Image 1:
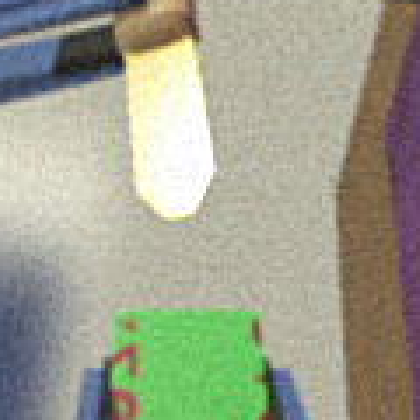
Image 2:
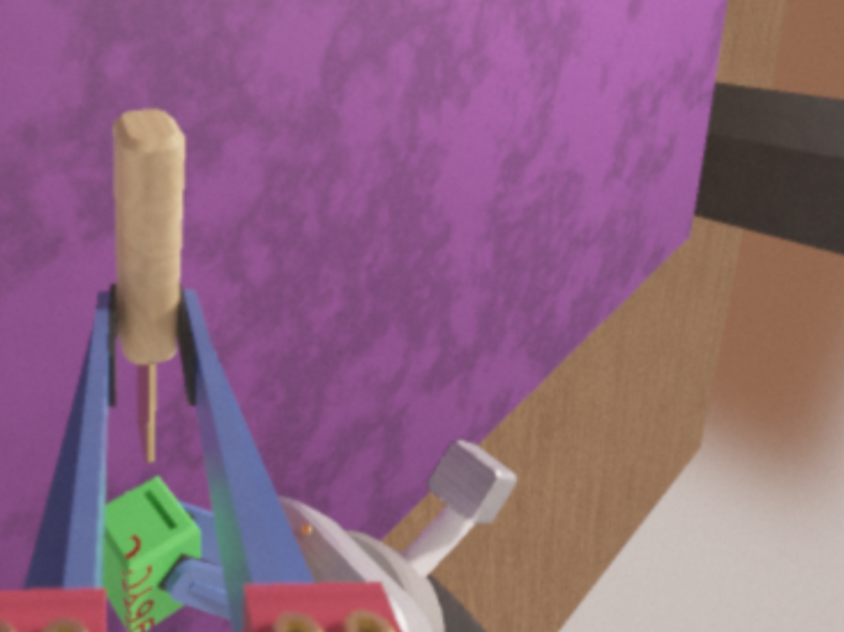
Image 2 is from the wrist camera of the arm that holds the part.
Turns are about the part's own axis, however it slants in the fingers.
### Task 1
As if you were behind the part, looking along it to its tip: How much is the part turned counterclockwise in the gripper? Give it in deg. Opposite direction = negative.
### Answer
12
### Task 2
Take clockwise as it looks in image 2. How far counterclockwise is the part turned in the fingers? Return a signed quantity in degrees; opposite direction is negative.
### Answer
12
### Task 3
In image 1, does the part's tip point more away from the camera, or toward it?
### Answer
Toward
